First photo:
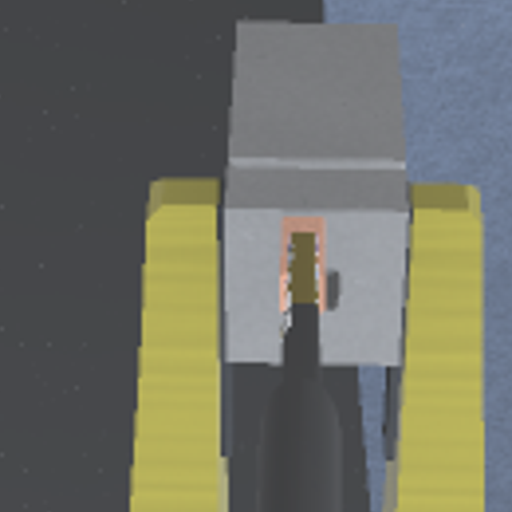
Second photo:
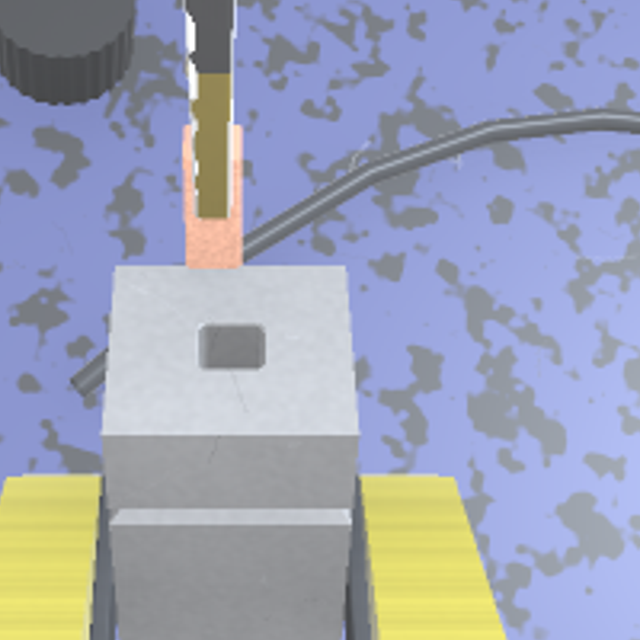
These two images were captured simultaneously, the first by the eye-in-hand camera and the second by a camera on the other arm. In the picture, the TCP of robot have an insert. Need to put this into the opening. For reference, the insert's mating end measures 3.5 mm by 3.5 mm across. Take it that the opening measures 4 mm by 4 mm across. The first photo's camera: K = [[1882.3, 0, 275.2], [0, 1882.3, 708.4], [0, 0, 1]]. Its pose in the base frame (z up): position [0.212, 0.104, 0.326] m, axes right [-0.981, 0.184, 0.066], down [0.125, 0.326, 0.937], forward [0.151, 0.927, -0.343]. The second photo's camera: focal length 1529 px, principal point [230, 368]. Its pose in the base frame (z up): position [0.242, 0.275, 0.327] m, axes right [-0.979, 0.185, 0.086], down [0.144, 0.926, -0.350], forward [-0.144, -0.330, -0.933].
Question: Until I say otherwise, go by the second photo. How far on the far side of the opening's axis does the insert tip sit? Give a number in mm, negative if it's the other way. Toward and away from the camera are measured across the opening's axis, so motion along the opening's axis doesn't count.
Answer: 7

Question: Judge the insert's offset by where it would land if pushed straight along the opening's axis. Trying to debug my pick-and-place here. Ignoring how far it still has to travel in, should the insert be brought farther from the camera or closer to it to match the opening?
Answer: Closer

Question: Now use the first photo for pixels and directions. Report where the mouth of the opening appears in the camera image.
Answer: [314, 289]

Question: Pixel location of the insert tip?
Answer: [303, 234]

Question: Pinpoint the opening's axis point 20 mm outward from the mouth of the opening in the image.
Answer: [313, 433]

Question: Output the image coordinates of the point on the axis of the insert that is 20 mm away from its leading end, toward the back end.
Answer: [300, 378]

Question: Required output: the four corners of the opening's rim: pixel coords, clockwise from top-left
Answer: [291, 268], [338, 269], [337, 310], [290, 309]

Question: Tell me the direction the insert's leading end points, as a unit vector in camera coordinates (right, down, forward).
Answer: [0.02, -0.71, 0.70]

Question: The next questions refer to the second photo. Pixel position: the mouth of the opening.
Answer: [230, 345]

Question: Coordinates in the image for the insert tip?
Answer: [213, 251]

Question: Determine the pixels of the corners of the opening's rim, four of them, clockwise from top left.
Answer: [198, 323], [262, 323], [263, 368], [197, 368]

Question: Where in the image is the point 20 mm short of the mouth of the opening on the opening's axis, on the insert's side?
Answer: [230, 75]

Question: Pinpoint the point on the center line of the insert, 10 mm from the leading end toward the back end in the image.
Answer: [212, 124]

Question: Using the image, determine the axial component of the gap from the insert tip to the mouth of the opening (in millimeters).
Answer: 2

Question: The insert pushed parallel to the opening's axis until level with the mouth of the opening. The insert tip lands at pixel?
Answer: [214, 275]

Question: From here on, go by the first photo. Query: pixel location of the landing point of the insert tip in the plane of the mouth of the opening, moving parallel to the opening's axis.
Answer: [303, 221]

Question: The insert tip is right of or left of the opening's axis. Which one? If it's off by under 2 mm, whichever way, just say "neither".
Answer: neither

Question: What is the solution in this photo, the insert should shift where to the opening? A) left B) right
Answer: B
